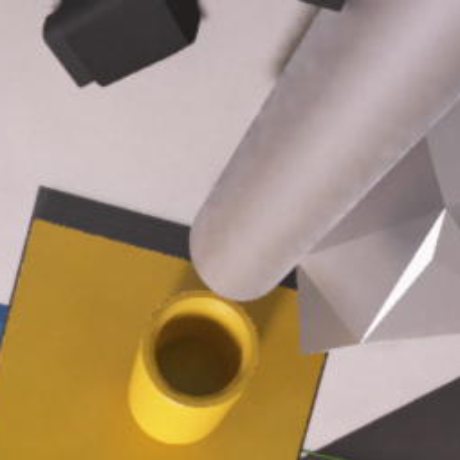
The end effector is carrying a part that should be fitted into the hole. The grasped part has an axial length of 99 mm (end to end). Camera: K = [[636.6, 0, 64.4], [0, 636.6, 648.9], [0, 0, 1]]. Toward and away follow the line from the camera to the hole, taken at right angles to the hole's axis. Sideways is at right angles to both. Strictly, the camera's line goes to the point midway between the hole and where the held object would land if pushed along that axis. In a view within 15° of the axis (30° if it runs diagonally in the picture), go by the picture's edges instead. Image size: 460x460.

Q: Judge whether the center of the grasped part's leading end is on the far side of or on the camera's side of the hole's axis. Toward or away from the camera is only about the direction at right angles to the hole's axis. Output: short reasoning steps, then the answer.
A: Leading end at [236, 250], hole at [200, 349]
Gap along the axis ≈ 31.6 mm
Pushed straight in, it lands at [207, 312]
Its miss has a component of 36.3 px away from the camera
Scale that way ≈ 3.3 px/mm
Offset = 36.3 / 3.3 = 11.0 mm
So: Far side
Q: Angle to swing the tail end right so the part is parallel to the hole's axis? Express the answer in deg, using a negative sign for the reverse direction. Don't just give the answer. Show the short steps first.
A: Leading end at [236, 250]
50 mm back along its center line: [355, 97]
If it were straight, that would be at [313, 82]
The difference has a component of 44.7 px right
At about 5.6 px/mm, that's 44.7 / 5.6 = 8.0 mm
Its tail end leans asin(8.0 / 50) = 9° that way, so its leading end points left
So: -9
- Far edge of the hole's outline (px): [219, 308]
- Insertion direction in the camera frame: [-0.01, -0.03, 1.00]
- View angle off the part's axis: 36°
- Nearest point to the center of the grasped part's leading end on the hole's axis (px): [227, 294]
